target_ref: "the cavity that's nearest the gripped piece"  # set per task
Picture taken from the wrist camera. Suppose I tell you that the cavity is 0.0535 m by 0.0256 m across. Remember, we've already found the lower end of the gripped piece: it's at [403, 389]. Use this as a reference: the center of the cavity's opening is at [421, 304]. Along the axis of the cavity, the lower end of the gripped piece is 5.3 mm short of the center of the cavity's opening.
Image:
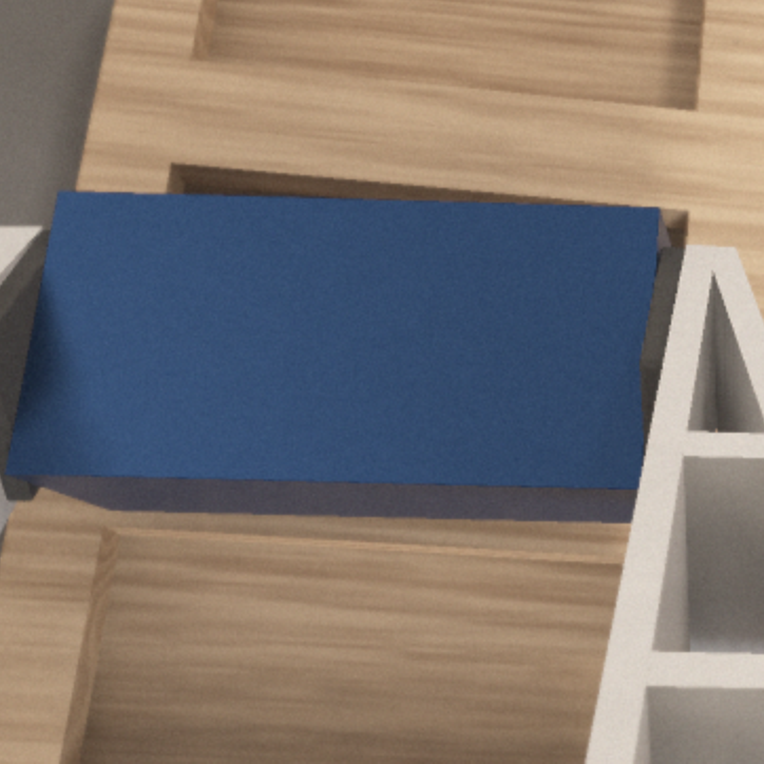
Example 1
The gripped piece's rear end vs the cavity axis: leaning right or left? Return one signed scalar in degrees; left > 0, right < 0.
+9

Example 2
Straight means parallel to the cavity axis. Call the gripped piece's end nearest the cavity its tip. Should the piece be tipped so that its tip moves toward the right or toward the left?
Its tip should move toward the left.

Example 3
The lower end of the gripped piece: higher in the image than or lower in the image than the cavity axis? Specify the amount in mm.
Lower, 10.0 mm

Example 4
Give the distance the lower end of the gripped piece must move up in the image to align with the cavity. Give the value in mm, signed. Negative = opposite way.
+10.0

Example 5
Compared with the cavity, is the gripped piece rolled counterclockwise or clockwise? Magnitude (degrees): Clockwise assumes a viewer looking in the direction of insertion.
Counterclockwise, 1 degree

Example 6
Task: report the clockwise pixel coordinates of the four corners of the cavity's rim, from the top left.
[171, 162], [689, 210], [671, 445], [125, 407]

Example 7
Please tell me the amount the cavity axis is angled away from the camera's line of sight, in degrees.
15 degrees

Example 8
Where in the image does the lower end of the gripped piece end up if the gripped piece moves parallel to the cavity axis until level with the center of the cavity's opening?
[407, 400]
